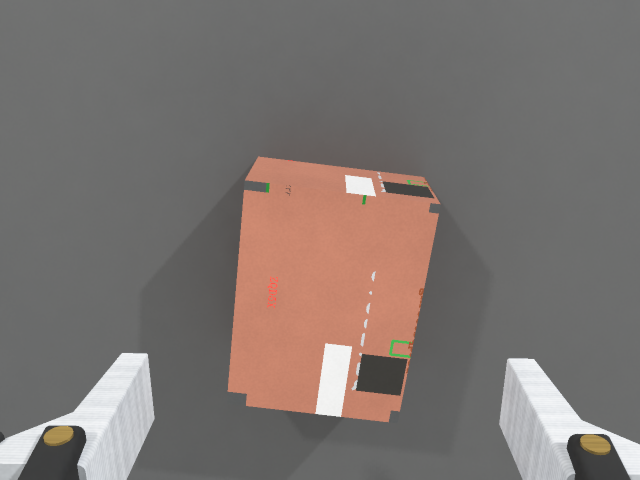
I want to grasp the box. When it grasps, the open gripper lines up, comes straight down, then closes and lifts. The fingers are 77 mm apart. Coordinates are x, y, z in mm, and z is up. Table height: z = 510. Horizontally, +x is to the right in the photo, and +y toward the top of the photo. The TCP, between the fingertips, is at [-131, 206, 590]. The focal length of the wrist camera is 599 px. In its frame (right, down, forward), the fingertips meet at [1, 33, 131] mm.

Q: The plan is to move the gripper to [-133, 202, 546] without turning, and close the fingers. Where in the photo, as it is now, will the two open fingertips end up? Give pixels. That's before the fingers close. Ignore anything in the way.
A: [189, 312] and [453, 316]

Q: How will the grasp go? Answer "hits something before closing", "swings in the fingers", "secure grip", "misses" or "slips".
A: misses
